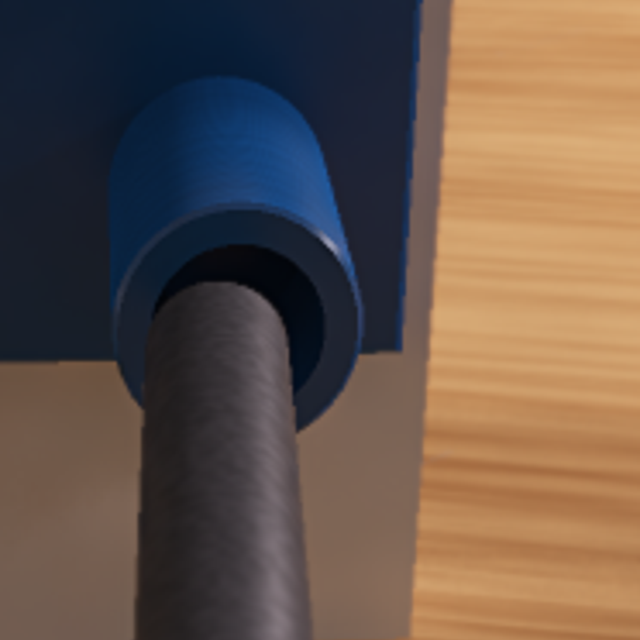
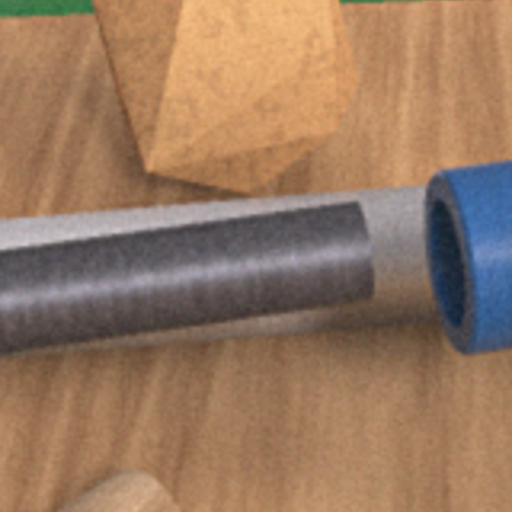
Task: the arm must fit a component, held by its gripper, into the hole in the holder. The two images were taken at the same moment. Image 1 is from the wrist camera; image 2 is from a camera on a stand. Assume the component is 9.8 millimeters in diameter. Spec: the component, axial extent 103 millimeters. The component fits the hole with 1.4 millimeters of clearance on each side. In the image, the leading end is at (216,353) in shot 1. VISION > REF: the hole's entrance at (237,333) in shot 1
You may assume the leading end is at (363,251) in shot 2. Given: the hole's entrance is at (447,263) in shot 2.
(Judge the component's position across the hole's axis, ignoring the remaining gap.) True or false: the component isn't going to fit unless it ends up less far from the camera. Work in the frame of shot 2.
True
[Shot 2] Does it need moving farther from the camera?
No.
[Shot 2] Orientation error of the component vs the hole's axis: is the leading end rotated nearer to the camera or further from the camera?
nearer
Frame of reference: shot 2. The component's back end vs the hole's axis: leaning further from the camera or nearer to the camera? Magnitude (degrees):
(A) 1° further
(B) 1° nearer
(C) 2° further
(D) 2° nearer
C
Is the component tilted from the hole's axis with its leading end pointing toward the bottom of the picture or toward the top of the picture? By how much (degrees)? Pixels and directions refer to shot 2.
0°
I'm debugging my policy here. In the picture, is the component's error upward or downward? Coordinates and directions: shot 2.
Upward
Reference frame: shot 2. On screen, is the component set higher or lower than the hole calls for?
higher
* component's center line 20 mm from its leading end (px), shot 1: (219,485)
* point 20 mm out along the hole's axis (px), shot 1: (255,451)
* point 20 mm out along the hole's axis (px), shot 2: (243,292)
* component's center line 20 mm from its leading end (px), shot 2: (156,280)
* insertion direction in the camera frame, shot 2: [0.98, -0.13, 0.17]
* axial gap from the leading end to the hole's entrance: 7.8 mm
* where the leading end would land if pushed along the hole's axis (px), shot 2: (441,239)
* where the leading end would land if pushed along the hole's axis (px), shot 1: (211,310)
